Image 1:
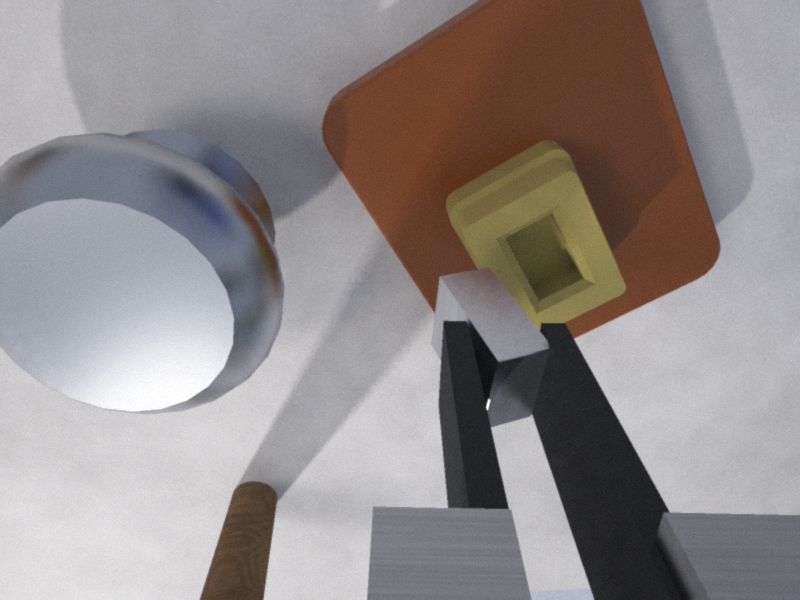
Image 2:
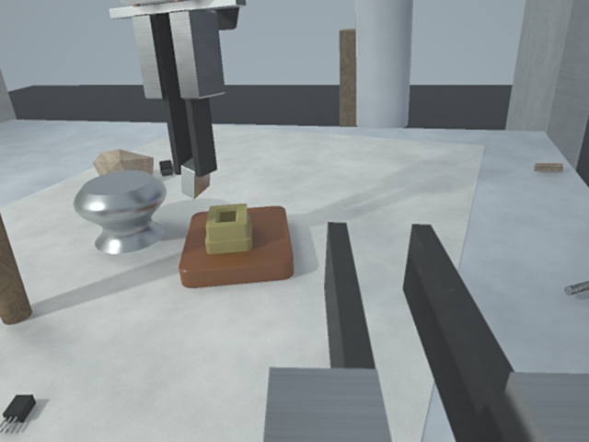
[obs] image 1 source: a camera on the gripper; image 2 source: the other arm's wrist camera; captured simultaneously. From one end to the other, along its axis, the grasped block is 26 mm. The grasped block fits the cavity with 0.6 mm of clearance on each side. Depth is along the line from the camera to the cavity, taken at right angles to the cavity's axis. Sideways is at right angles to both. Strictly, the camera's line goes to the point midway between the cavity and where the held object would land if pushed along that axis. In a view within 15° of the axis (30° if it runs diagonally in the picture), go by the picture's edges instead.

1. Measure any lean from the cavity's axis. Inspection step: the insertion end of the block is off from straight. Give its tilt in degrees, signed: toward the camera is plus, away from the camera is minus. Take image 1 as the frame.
18°
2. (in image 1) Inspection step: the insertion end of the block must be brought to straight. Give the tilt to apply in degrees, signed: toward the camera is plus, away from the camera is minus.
-18°
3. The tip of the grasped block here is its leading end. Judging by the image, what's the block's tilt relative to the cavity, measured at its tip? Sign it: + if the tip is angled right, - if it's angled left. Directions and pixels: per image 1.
-12°
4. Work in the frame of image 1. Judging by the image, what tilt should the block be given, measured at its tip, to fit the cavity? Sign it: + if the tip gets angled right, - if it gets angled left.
12°
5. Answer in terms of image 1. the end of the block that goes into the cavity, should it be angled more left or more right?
right
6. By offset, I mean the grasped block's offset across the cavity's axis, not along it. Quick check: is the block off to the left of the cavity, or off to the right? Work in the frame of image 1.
It's off to the left.
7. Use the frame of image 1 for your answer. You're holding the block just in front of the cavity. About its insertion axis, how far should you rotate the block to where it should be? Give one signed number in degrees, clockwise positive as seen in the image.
-32°
